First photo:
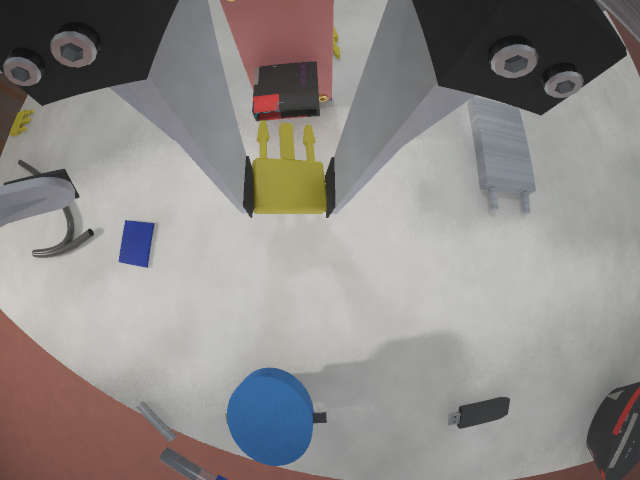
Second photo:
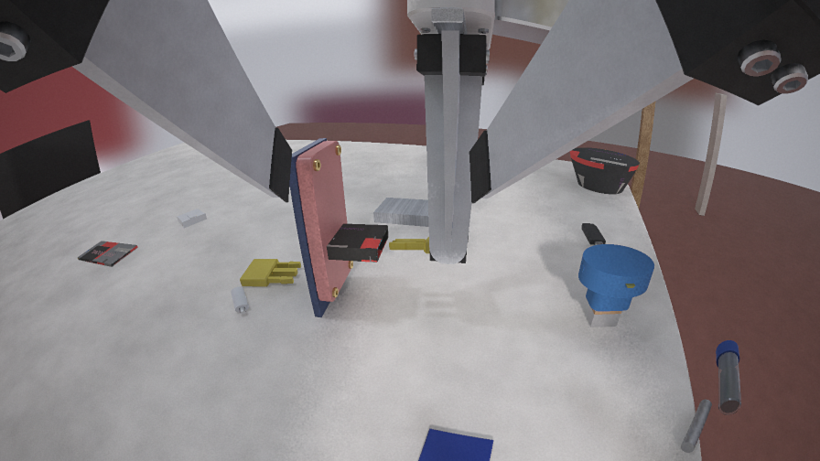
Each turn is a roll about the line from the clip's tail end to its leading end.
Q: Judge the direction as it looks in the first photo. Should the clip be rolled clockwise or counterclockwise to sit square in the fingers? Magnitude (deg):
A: counterclockwise, 14.9°
